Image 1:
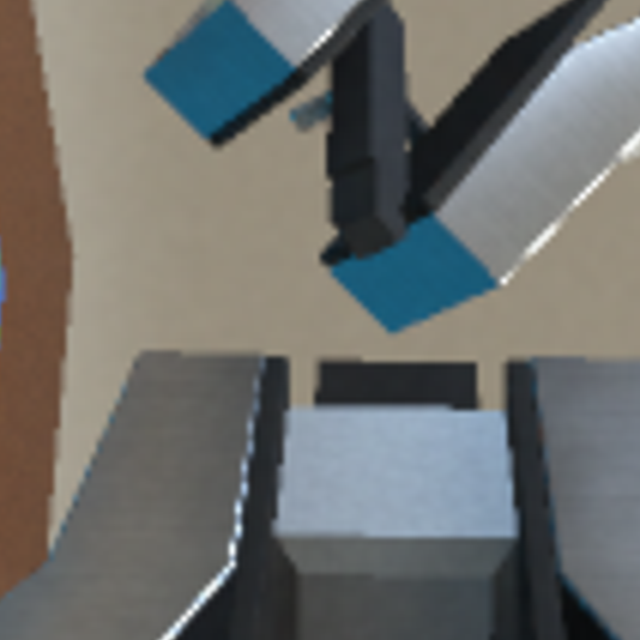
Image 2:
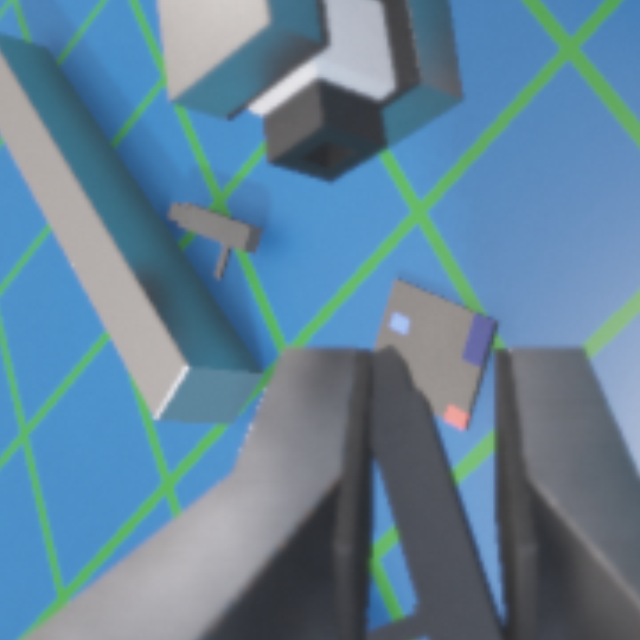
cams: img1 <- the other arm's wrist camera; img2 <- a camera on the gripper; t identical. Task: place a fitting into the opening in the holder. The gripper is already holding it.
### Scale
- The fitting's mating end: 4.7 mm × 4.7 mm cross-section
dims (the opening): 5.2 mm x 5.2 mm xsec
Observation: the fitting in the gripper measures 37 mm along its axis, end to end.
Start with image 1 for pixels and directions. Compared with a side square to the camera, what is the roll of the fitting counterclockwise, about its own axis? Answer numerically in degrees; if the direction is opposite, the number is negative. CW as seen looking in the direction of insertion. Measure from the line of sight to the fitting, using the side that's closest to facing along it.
-31
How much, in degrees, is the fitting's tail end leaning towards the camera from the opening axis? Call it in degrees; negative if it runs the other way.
11
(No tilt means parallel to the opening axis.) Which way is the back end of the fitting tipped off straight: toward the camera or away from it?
The back end is tipped toward the camera.
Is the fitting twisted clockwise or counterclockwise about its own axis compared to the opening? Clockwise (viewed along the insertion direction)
clockwise
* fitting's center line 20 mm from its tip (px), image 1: (368, 103)
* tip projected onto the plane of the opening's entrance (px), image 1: (361, 404)
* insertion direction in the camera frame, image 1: [-0.03, 0.25, -0.97]
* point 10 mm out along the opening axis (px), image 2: (336, 228)
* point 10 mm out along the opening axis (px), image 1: (396, 359)
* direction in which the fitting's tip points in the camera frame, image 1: [-0.02, 0.43, -0.90]
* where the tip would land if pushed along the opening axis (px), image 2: (352, 153)
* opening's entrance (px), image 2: (327, 155)
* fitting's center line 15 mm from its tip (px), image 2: (420, 485)
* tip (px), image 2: (380, 356)
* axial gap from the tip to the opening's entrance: 26 mm
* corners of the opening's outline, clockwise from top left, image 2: (298, 159), (325, 141), (356, 151), (329, 169)
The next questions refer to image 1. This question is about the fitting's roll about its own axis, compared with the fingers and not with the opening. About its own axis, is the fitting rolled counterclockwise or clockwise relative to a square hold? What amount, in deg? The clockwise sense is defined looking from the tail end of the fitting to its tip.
16° counterclockwise
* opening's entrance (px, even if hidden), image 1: (396, 431)
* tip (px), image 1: (367, 236)
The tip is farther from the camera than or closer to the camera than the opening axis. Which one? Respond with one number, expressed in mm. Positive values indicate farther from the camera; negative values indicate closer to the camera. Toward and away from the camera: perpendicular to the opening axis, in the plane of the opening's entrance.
-2
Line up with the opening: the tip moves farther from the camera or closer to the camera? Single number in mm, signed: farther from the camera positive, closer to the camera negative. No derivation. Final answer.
2
